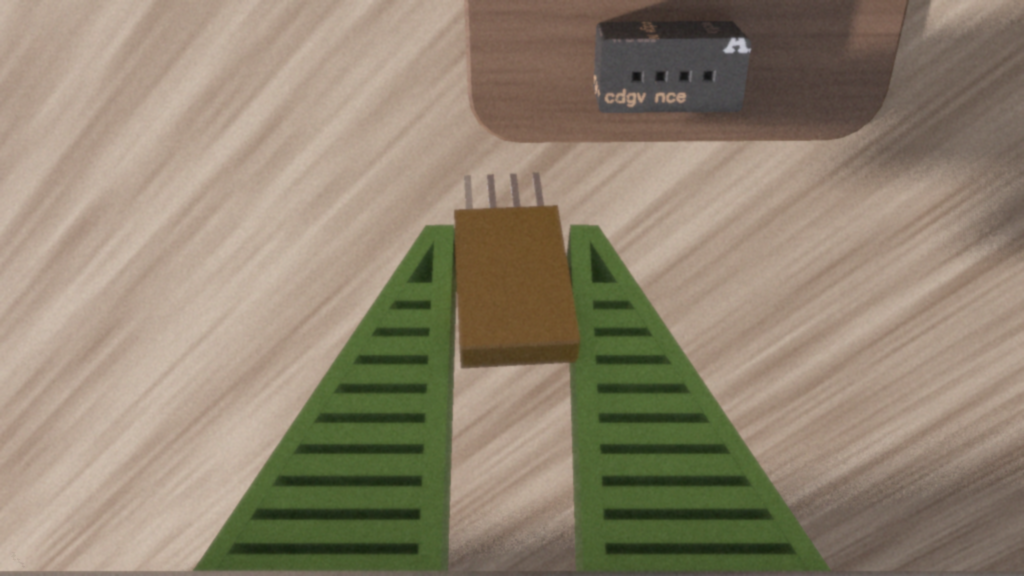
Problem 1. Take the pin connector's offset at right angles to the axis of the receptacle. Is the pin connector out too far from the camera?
Yes

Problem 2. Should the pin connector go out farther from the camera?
No

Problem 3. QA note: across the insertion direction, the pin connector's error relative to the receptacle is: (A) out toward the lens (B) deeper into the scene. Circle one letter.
B

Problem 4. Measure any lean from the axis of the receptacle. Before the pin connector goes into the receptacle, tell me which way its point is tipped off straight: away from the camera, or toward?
Toward

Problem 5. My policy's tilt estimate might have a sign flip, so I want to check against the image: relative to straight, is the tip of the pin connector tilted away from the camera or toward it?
The tip is tilted toward the camera.

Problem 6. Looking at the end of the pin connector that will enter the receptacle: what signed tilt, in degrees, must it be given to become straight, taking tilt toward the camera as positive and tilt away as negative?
-17°

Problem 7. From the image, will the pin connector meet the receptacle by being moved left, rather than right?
No

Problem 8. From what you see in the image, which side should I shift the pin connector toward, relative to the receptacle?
The right
